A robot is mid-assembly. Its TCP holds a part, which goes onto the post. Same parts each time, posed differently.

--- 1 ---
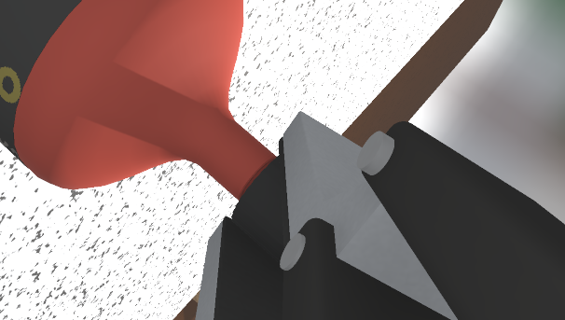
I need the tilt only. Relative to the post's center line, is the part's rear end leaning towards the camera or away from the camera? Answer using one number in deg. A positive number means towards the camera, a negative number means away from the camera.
0
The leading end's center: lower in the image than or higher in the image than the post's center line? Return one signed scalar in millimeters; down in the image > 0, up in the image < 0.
0.0
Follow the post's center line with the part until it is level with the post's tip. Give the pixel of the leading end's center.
[258, 179]
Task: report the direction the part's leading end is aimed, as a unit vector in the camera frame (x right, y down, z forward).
[-0.74, -0.65, 0.20]

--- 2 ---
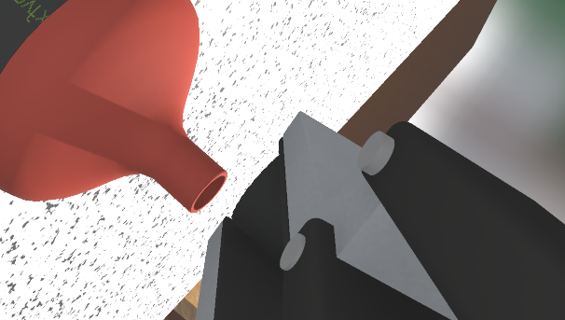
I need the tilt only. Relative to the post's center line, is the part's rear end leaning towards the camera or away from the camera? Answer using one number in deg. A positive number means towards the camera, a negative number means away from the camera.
0
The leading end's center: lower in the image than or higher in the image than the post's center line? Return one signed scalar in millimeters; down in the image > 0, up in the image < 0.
-8.0
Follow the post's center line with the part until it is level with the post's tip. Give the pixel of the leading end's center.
[230, 154]
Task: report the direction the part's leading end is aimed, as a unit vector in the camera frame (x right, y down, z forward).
[-0.74, -0.65, 0.20]

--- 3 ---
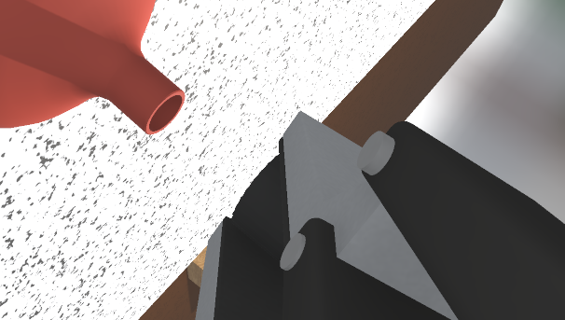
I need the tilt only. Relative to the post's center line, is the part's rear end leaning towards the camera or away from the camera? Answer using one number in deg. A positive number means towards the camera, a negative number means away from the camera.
1
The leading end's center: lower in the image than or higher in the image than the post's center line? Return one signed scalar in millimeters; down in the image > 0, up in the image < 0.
-1.8
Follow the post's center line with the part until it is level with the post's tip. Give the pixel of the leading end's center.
[171, 105]
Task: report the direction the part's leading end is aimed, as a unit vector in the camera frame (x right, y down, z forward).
[-0.76, -0.62, 0.22]
